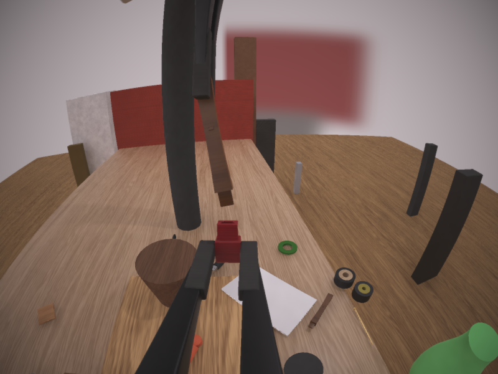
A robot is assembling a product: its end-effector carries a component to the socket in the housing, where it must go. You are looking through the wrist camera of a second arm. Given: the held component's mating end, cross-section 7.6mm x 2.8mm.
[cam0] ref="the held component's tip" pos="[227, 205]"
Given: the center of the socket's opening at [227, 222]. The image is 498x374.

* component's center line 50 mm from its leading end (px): [209, 117]
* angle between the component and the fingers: 12 degrees
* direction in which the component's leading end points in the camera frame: [0.19, 0.97, 0.12]
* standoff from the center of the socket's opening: 0.90 cm
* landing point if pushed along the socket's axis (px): [227, 220]
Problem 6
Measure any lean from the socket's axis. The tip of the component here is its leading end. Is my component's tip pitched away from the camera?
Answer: No.
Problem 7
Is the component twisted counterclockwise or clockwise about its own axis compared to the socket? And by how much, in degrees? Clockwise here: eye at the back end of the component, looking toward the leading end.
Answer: Hard to tell from this view: probably between 14 degrees clockwise and 21 degrees counterclockwise. A closer look or another angle would help.
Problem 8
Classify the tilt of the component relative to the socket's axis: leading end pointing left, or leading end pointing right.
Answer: right
